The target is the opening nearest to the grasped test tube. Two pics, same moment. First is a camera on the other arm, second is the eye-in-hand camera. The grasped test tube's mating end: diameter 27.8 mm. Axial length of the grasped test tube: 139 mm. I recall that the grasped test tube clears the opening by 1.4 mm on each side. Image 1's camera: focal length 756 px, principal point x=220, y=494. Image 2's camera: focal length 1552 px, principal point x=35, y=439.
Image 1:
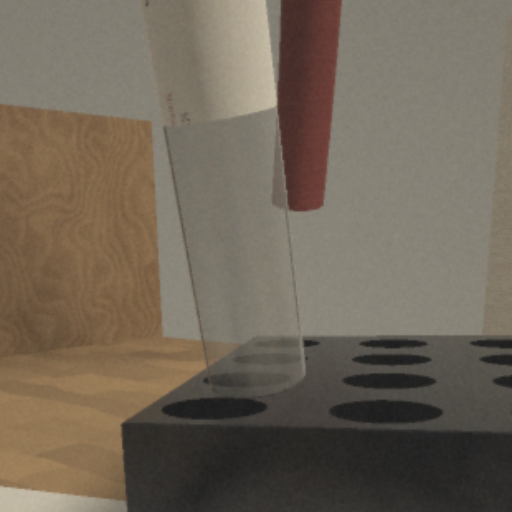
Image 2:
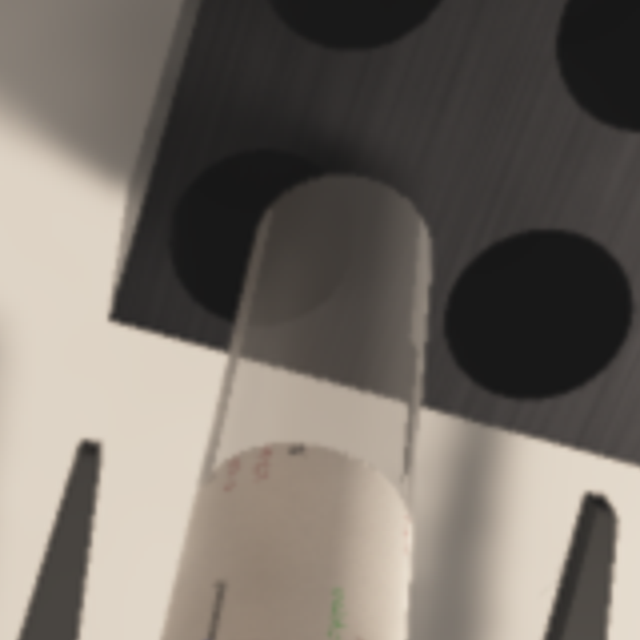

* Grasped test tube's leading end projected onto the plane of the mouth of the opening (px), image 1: x=258, y=405
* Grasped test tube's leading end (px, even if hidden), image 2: x=342, y=249

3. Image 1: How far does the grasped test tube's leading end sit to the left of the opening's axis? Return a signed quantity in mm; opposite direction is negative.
-12.6
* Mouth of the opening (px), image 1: x=214, y=407
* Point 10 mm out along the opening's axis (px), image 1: x=213, y=373
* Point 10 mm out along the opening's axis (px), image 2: x=263, y=260
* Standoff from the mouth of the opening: 7.3 mm
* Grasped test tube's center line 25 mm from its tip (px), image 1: x=245, y=295
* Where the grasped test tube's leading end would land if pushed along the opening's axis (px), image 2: x=338, y=235
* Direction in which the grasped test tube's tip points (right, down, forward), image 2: [0.23, -0.61, 0.76]
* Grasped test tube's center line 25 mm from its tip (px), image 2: x=329, y=336

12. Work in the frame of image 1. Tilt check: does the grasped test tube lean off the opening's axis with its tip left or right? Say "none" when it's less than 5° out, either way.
Right

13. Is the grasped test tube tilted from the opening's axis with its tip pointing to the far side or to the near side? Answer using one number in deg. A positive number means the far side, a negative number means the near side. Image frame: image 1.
+12
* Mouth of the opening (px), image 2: x=261, y=240
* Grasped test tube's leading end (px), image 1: x=257, y=380
